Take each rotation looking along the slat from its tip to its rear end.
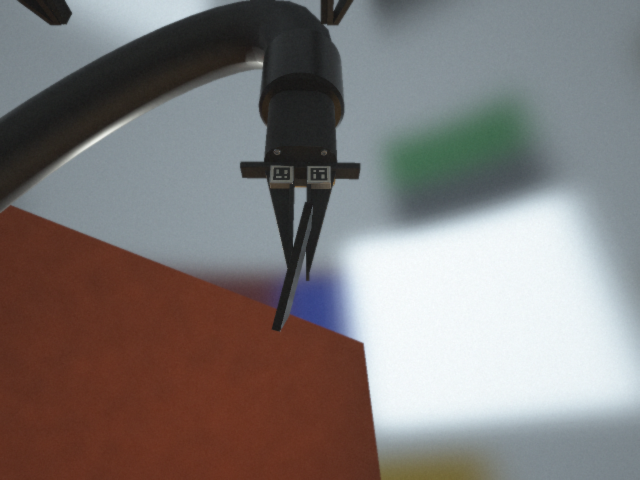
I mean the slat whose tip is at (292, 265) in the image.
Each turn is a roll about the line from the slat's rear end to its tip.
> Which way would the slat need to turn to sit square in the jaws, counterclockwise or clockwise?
Counterclockwise
